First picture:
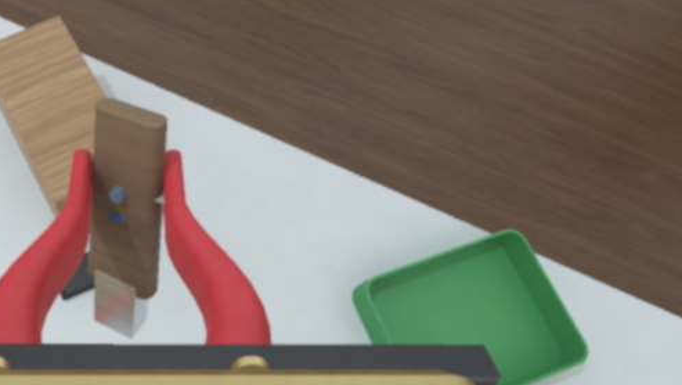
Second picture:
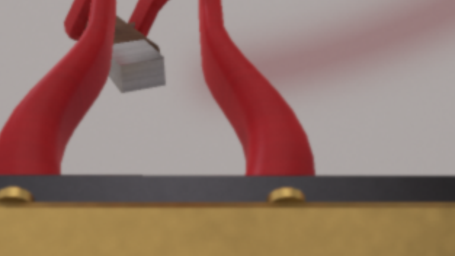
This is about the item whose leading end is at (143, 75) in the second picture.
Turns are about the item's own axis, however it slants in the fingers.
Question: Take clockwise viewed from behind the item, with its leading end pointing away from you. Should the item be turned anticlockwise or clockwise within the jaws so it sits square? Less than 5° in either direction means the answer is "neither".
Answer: anticlockwise
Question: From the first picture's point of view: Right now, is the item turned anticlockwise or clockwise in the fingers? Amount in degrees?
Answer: clockwise, 30°
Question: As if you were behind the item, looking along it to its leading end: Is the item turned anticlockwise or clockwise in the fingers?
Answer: clockwise
